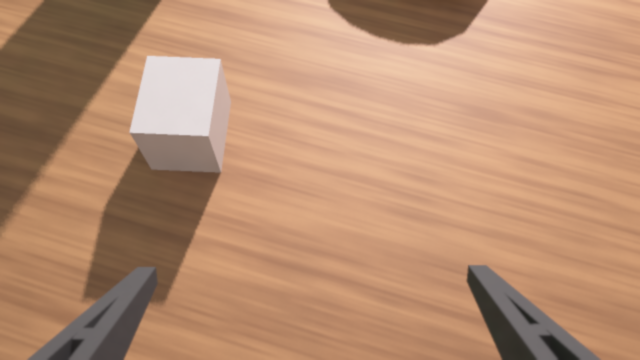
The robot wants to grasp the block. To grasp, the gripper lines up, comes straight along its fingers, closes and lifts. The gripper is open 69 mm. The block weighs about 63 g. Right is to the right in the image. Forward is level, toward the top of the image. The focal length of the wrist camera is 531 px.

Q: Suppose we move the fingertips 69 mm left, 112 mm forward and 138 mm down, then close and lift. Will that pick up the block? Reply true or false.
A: true

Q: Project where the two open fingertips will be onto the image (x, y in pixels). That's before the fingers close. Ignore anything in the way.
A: (124, 144) and (250, 143)

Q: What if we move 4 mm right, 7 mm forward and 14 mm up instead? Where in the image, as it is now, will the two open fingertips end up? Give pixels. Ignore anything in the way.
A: (163, 222) and (501, 220)

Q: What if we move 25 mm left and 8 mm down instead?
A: (57, 284) and (351, 282)

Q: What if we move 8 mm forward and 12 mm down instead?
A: (173, 256) and (451, 254)
